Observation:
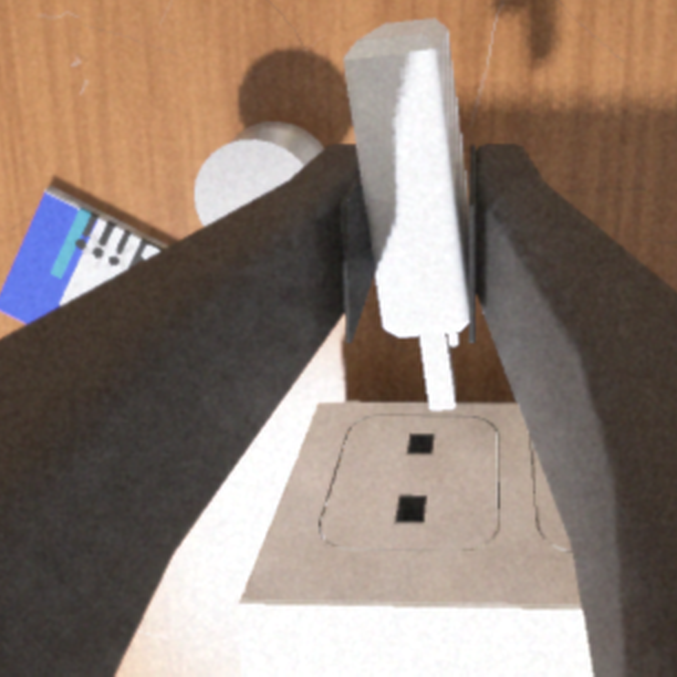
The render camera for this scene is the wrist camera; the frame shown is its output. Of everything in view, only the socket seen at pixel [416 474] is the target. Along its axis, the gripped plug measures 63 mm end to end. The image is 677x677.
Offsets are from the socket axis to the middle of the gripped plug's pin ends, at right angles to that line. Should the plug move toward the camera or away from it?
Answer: away
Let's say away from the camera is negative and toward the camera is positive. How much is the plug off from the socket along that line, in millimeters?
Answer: +19.7 mm
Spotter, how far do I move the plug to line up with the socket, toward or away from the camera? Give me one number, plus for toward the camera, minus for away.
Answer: -19.7 mm
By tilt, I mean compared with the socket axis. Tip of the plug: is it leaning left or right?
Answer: Right.
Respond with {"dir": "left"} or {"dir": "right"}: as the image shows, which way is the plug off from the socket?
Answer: {"dir": "right"}
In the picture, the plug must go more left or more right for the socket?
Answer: More left
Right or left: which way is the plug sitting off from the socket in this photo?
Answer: right
